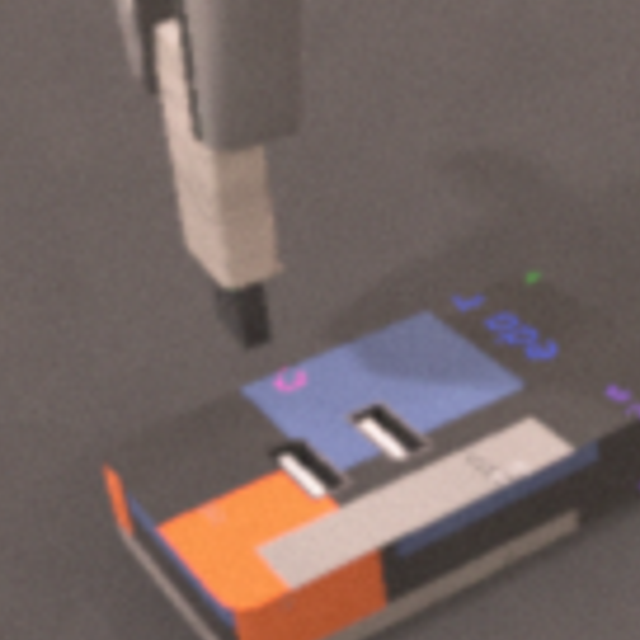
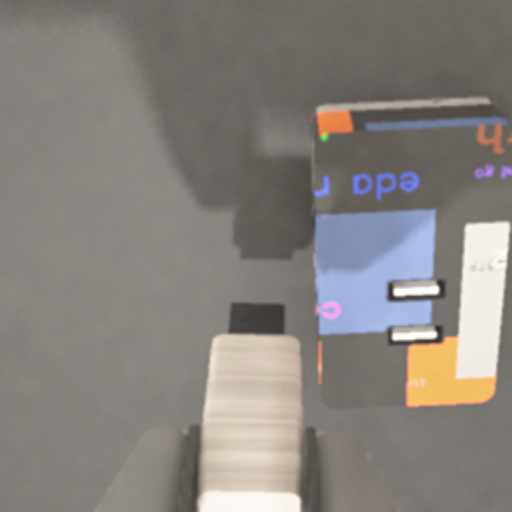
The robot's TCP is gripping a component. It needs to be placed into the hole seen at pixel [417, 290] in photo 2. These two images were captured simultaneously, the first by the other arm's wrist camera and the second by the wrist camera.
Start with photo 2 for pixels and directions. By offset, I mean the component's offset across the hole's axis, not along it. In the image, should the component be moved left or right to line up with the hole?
Right
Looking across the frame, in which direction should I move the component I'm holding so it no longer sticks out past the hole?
To the right.
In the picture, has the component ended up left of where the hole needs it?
Yes
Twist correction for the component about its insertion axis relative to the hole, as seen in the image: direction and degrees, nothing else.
counterclockwise 5°
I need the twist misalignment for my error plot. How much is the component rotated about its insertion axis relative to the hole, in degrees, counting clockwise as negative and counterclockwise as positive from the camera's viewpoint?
-5°
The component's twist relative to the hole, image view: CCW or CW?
CW
